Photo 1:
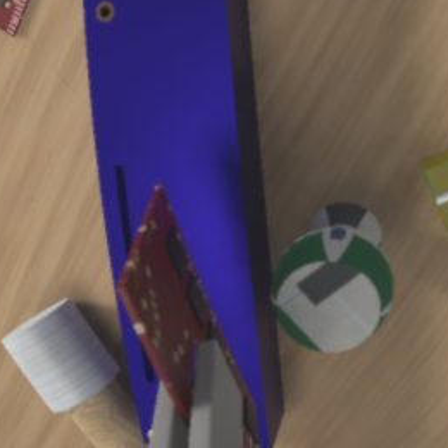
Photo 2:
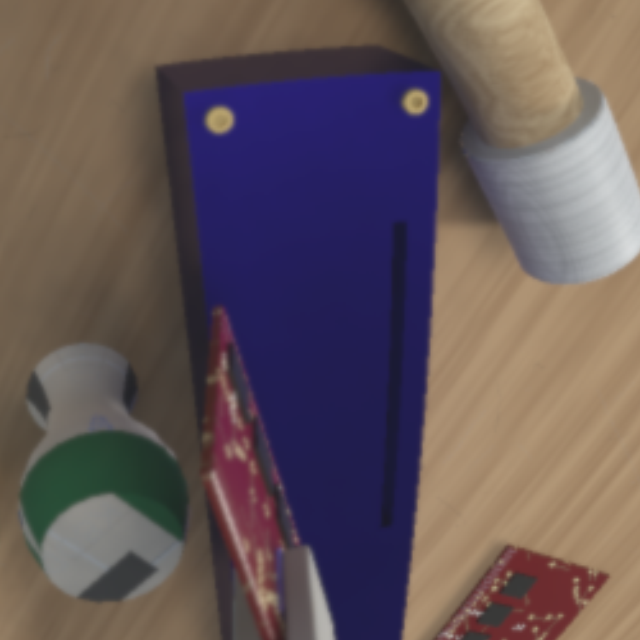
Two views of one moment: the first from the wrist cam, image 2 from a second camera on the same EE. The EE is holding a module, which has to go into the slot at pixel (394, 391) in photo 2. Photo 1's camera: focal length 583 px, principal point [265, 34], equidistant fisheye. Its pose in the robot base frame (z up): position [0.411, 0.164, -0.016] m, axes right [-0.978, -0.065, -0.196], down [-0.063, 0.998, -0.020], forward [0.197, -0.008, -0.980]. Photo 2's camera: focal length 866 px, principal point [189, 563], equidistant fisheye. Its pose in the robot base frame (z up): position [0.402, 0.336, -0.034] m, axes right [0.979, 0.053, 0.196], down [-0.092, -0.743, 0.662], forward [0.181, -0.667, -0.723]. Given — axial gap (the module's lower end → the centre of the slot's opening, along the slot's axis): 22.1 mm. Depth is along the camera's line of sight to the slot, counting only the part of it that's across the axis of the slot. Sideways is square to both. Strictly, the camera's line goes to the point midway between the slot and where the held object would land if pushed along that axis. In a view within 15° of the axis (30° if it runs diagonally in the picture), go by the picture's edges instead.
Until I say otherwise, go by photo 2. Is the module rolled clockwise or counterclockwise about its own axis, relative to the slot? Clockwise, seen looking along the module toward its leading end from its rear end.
counterclockwise
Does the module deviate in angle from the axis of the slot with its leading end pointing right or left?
right
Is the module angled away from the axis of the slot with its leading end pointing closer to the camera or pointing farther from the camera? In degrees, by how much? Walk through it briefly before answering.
Leading end at [278, 488]
10 mm back along its center line: [280, 518]
If it were straight, that would be at [293, 521]
The difference has a component of 8.2 px closer to the camera
At about 4.04 px/mm, that's 8.2 / 4.04 = 2.0 mm
Its rear end leans asin(2.0 / 10) = 12° that way, so its leading end points farther from the camera
So: 12 degrees farther
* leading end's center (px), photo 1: [209, 307]
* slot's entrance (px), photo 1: [134, 281]
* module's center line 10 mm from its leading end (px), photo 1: [208, 326]
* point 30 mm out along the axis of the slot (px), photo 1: [92, 318]
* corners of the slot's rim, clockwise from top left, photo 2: [392, 223], [407, 222], [392, 524], [380, 527]
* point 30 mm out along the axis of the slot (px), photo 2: [452, 472]
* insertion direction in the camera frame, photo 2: [-0.20, -0.66, 0.72]
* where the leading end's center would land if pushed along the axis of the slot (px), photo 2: [249, 426]
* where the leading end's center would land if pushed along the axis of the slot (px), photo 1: [229, 278]
